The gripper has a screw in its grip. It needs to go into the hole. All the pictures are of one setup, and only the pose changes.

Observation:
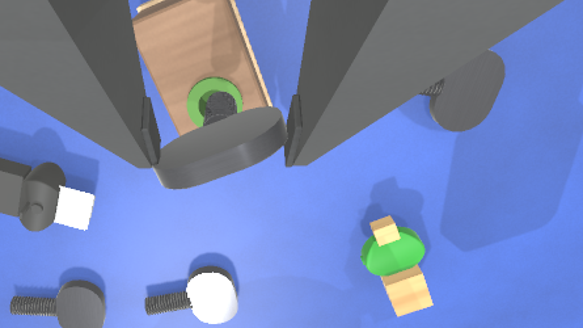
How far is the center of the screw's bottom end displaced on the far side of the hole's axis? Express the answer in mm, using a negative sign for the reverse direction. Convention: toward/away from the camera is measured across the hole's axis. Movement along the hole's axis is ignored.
-3
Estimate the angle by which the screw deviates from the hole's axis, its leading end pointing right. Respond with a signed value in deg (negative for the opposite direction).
+1
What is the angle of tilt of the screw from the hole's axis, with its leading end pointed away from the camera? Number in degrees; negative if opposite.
+2
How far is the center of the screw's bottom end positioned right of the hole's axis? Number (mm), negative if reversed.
+2

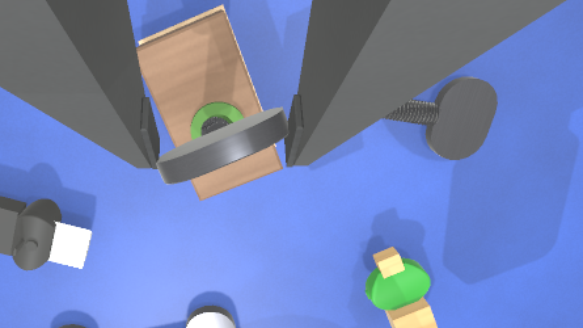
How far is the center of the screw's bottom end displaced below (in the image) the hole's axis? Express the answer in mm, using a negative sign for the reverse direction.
-1
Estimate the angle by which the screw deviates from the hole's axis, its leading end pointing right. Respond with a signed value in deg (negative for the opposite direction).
-2
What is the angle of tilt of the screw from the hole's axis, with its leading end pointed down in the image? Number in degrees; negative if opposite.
+9
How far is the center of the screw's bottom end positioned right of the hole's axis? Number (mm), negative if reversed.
-1

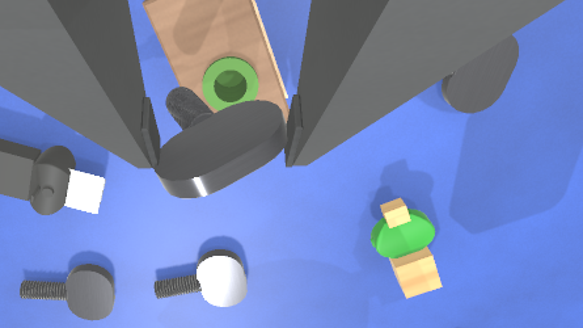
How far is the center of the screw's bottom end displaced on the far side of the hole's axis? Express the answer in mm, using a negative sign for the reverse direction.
+1
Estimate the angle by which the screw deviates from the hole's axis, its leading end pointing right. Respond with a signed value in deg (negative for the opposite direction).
-20
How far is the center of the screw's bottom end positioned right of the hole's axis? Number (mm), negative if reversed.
-13

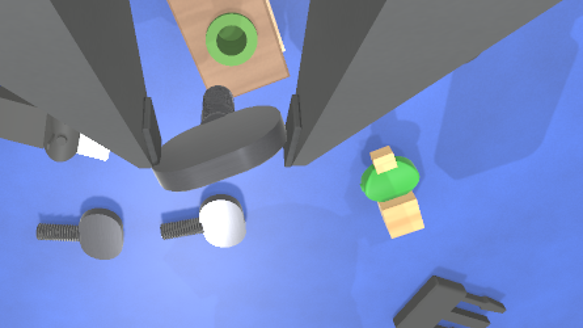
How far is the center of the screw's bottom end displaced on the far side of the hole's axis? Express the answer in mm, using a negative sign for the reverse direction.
+6
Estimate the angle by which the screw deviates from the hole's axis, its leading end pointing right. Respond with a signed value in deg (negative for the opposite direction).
0
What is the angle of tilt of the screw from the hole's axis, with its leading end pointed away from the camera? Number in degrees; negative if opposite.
+6
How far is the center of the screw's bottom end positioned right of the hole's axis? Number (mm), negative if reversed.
-4

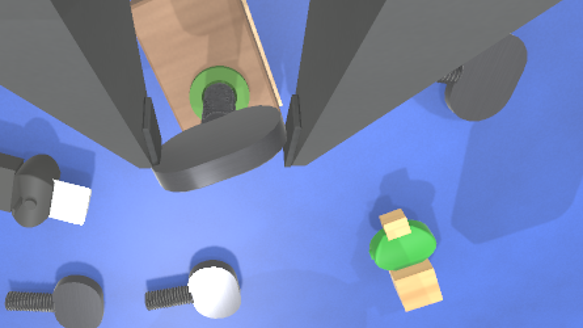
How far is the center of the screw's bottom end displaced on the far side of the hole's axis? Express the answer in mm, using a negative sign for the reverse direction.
0
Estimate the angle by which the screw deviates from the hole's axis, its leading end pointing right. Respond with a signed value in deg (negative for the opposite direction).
+1
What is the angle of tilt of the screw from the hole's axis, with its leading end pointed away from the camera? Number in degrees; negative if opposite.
0
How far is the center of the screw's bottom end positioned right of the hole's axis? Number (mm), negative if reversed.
0

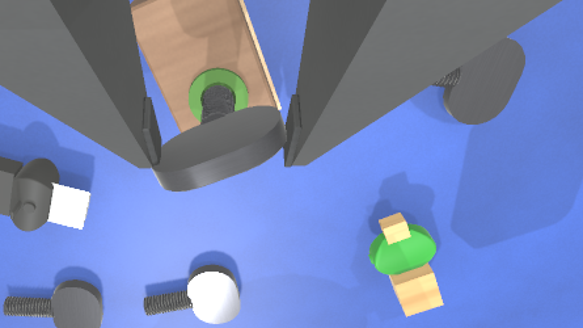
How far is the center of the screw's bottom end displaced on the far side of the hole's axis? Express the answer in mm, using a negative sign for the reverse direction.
0
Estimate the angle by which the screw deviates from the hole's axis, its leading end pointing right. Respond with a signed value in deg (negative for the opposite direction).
0
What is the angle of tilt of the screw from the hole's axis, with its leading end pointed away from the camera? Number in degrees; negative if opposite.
0
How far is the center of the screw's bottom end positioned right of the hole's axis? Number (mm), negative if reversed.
0

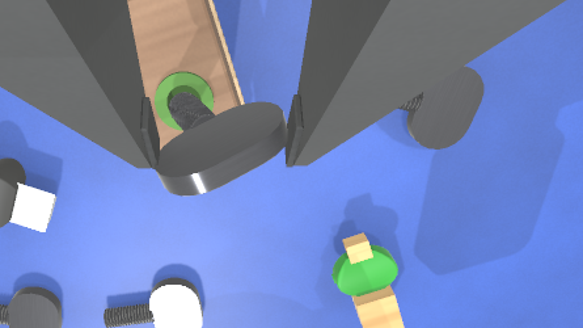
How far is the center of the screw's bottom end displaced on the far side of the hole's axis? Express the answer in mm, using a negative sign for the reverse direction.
0
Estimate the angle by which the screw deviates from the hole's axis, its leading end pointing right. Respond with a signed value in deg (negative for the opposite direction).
-19
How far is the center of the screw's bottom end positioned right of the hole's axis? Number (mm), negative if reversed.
0

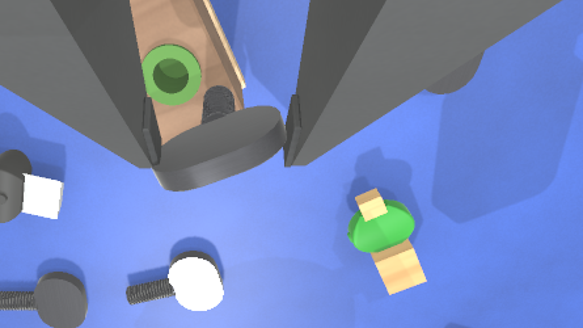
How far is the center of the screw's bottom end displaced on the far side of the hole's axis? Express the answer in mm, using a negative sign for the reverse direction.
+3
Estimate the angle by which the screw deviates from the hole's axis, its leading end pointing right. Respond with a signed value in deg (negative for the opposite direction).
0
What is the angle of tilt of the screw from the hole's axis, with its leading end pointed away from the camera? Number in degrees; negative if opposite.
0
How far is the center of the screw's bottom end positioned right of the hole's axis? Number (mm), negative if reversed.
+13
